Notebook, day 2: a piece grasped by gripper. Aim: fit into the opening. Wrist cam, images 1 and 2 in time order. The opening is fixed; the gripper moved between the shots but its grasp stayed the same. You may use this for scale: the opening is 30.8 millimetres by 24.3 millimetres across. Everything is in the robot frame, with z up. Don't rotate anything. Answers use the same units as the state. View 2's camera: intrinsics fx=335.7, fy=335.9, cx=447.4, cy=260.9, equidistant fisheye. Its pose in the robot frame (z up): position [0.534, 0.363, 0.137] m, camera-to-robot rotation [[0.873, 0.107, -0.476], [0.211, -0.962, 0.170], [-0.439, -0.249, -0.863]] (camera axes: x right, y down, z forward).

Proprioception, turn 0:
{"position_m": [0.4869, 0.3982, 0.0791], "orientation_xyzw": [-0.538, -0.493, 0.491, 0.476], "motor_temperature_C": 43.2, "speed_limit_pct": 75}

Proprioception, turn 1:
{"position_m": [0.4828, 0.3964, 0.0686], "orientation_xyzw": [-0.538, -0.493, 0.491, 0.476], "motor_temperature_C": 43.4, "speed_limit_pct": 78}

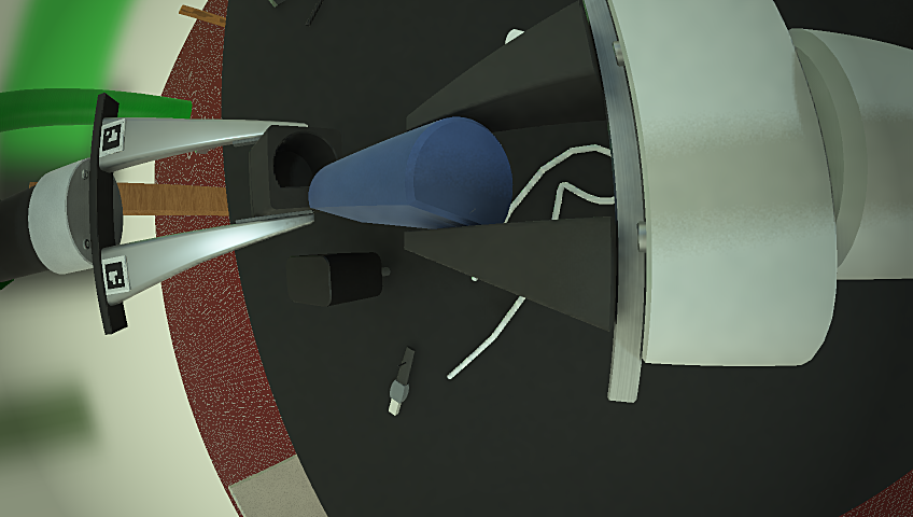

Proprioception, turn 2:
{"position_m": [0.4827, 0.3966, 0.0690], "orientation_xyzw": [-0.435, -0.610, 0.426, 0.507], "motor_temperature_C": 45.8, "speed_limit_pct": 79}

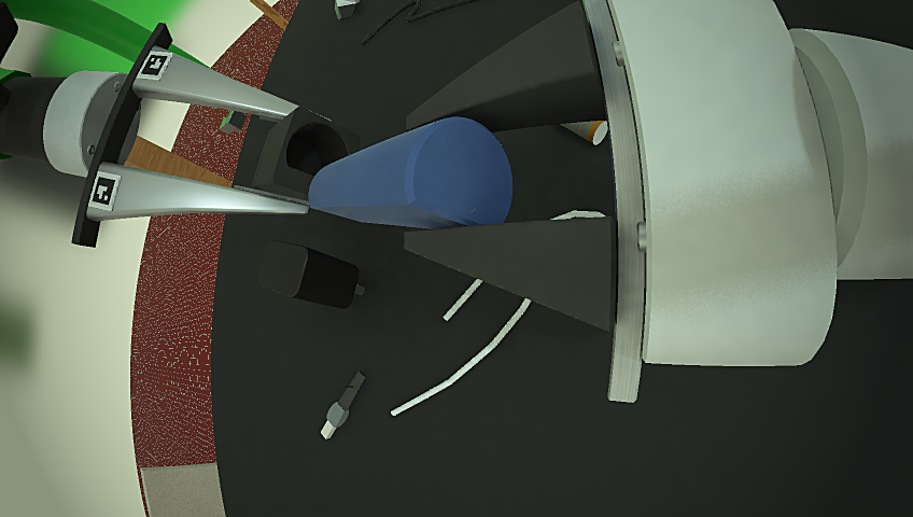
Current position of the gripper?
[0.4827, 0.3966, 0.0690]
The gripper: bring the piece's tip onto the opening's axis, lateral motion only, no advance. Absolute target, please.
[0.4794, 0.4100, 0.0833]
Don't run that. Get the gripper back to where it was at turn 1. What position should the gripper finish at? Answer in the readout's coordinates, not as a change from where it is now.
[0.4828, 0.3964, 0.0686]
